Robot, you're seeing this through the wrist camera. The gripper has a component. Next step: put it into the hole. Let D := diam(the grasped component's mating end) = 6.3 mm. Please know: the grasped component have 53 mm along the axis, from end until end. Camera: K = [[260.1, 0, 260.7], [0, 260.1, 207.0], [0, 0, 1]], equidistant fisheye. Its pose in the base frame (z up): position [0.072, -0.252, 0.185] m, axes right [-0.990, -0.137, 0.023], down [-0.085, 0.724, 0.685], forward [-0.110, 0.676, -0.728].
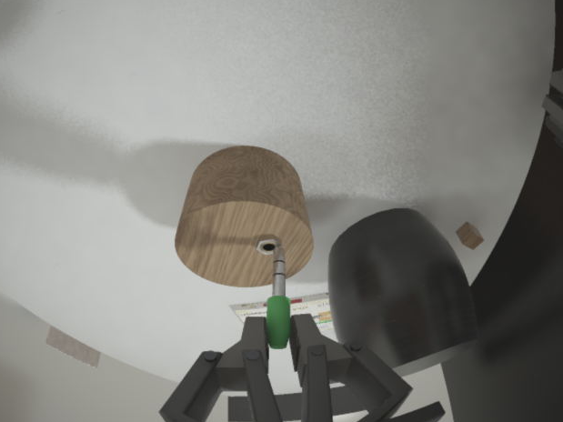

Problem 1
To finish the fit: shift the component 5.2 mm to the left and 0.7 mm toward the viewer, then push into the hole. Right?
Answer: No. Tilt the component's back end 4° to the right, pivoting on its tip. Then make that move, and push it straight in.

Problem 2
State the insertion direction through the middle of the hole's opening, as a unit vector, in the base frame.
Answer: [0.00, 0.00, -1.00]

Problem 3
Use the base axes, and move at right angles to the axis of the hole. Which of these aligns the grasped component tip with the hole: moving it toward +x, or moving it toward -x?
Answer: +x

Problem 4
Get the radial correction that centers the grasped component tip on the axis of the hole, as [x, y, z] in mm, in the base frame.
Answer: [5.3, 0.4, 0.0]

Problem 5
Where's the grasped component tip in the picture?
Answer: x=278, y=249

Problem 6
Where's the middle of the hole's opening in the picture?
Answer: x=269, y=247

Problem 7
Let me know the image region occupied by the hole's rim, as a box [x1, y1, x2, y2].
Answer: [262, 243, 275, 251]

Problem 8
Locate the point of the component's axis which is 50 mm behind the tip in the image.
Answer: x=278, y=340

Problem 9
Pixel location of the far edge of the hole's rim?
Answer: x=269, y=251

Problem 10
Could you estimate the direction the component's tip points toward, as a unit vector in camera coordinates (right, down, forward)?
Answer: [0.04, -0.71, 0.71]

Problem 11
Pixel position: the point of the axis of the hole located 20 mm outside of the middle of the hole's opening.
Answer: x=270, y=279

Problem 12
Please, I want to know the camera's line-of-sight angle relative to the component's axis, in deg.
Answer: 54°

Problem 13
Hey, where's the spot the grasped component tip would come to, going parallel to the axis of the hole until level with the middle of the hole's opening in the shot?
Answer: x=278, y=247

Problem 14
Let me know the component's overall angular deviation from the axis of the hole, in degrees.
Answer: 4°
